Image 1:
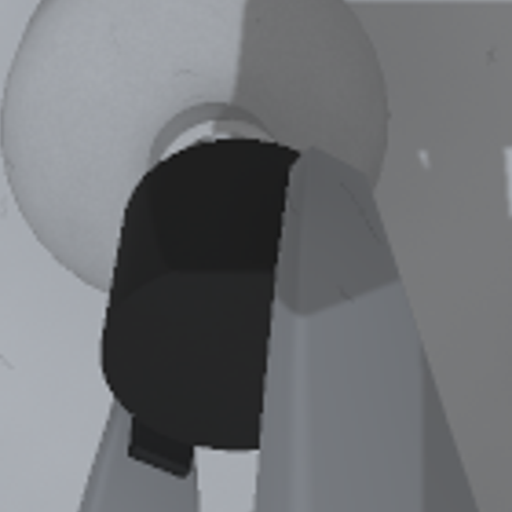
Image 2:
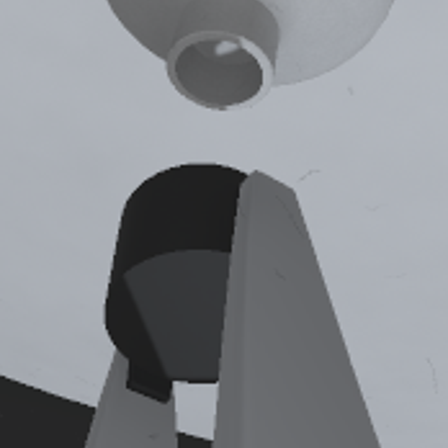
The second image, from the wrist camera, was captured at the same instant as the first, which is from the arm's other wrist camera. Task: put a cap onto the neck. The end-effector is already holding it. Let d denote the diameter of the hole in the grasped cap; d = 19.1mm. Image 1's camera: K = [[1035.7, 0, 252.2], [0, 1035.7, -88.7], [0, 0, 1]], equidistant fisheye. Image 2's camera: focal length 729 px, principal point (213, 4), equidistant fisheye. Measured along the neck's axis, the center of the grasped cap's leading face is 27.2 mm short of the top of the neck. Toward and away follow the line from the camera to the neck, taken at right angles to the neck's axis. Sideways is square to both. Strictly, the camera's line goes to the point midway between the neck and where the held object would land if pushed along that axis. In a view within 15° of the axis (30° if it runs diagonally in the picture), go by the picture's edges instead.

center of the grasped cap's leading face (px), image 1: (239, 234)
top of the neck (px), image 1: (224, 188)
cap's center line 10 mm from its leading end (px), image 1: (237, 302)
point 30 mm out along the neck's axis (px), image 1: (266, 278)
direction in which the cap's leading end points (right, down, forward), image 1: [0.00, -0.34, 0.94]
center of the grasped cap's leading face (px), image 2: (202, 230)
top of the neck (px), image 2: (218, 73)
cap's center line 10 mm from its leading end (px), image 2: (201, 278)
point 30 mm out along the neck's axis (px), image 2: (181, 229)
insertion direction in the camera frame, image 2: [0.16, -0.61, 0.78]
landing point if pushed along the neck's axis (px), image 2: (232, 91)
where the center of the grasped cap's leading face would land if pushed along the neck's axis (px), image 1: (206, 160)
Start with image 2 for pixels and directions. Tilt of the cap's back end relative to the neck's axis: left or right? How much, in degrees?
6° right
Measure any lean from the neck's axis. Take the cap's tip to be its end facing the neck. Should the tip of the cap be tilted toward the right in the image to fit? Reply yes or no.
yes
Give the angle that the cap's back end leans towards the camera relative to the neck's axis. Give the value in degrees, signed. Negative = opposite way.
19
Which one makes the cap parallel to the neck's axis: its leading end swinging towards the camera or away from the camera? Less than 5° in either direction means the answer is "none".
towards
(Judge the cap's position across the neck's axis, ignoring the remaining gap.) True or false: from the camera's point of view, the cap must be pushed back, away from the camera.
False
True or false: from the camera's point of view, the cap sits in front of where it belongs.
False
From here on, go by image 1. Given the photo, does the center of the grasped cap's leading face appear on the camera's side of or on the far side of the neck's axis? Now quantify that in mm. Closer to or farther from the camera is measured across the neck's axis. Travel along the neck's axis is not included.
4 mm to the camera's side
